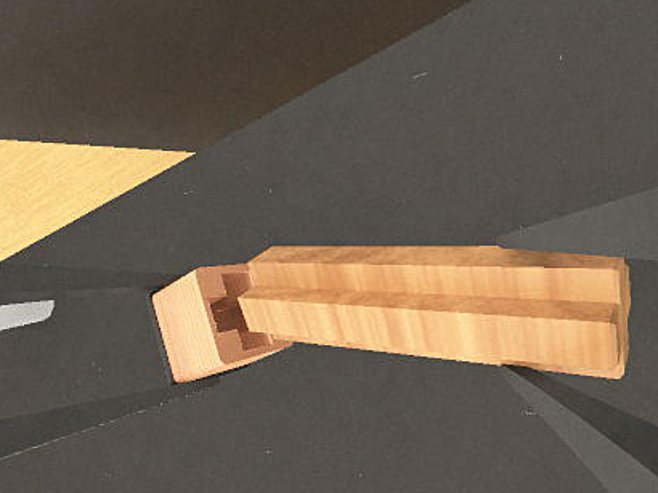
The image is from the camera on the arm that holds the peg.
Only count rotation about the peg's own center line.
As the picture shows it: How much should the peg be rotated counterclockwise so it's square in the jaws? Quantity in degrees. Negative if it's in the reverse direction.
-22

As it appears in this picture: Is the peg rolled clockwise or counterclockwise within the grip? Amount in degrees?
counterclockwise, 22°

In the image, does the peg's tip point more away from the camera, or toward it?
away
